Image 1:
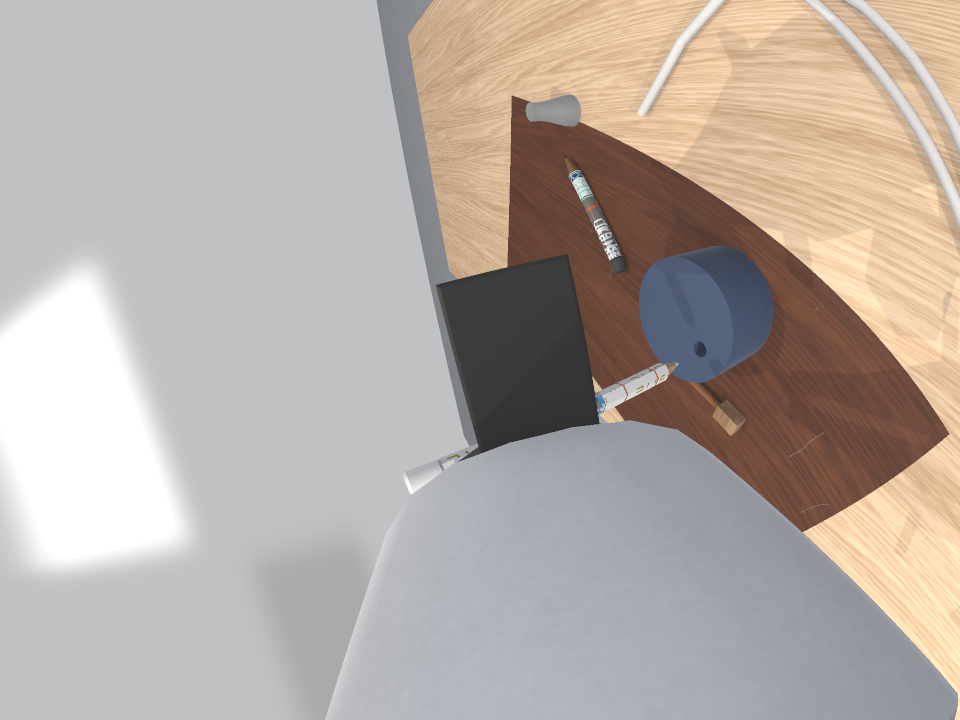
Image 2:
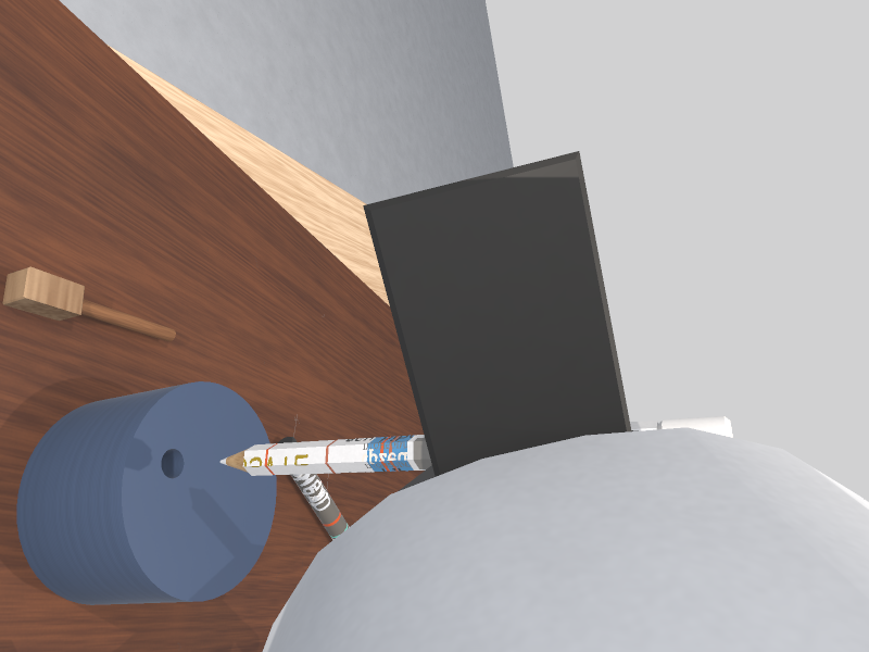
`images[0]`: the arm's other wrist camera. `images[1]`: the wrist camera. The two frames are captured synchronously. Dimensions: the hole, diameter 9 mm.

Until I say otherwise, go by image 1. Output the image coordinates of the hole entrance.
[699, 349]
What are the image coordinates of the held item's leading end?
[678, 363]
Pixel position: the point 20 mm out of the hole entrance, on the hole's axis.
[675, 361]
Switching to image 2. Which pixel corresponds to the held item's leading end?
[221, 461]
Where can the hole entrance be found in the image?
[172, 463]
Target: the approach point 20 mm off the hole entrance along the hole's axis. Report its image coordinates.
[224, 456]
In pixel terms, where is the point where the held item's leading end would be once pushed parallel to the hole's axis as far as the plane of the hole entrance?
[164, 469]
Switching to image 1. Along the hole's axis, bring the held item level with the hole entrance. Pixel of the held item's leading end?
[704, 349]
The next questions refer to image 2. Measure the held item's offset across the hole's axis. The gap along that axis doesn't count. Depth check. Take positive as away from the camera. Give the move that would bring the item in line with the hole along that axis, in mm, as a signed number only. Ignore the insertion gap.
+3.2
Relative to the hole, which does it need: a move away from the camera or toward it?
away
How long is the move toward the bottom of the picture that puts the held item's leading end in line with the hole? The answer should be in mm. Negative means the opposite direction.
-1.4
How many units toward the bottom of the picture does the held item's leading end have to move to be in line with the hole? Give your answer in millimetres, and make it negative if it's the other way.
-1.4
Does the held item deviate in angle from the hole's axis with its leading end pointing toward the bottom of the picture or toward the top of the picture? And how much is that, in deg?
up, 3.6 degrees
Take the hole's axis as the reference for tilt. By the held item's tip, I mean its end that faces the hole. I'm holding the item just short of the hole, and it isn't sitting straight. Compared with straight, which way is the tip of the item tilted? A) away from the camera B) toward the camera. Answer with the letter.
A
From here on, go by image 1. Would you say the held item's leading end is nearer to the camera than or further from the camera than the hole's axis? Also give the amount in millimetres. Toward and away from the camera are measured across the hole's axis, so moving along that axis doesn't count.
nearer, 3.2 mm
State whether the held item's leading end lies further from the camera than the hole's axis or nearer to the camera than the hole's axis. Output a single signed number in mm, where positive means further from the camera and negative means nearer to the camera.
-3.2
